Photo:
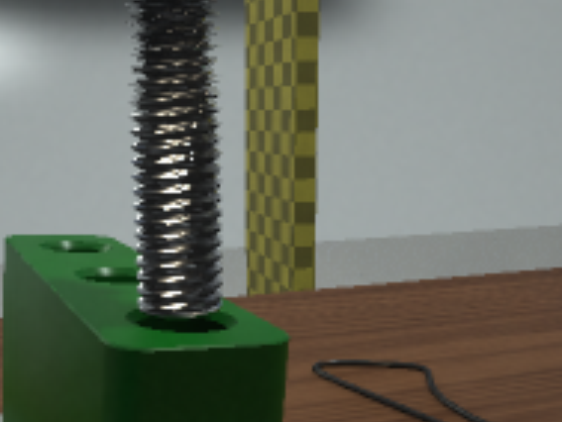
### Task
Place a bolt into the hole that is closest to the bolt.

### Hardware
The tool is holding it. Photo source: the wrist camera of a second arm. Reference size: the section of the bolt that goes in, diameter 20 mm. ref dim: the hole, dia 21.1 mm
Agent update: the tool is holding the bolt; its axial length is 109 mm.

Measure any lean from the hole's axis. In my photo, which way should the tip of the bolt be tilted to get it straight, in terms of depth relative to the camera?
Toward the camera

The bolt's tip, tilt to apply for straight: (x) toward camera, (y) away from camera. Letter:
x

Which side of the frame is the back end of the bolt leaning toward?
Left
